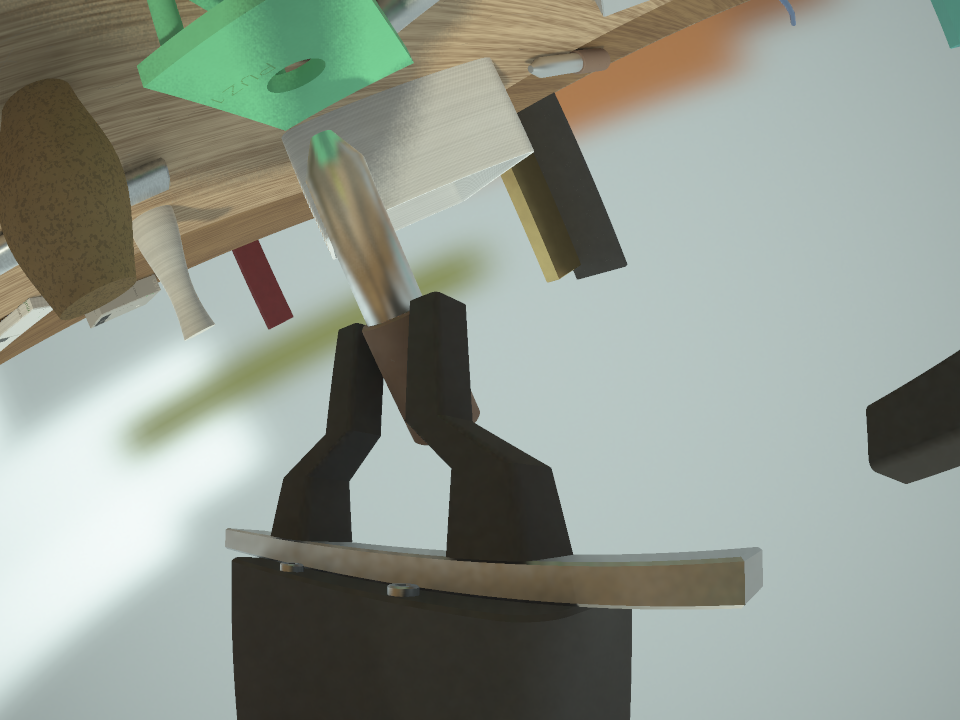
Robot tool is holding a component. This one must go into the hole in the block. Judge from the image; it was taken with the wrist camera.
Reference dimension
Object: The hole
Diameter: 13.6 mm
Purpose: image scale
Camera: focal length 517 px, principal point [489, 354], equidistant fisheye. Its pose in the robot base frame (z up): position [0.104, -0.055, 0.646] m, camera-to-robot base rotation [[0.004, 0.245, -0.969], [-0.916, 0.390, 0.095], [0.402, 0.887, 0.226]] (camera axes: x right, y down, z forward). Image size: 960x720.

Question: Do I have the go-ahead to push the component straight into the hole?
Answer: Yes. It's lined up and straight, so slide it straight in.
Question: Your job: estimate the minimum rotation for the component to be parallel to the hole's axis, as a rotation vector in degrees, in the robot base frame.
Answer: [2, 2, 0]
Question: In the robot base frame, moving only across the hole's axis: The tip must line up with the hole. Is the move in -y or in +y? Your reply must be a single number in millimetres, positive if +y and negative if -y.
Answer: -0.1
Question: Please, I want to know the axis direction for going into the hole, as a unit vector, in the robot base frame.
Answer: [0.00, 0.00, -1.00]
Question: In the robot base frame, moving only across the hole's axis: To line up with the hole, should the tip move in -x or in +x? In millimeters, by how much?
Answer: -x, 0.1 mm
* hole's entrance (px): [296, 76]
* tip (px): [321, 135]
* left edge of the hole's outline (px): [267, 89]
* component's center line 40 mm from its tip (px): [393, 308]
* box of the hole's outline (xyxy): [267, 58, 325, 92]
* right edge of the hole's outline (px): [325, 63]
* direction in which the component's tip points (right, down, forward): [-0.37, -0.89, -0.26]
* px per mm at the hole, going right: 4.7
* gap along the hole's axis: 15.2 mm
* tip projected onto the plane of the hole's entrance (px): [295, 76]
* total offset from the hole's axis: 0.2 mm
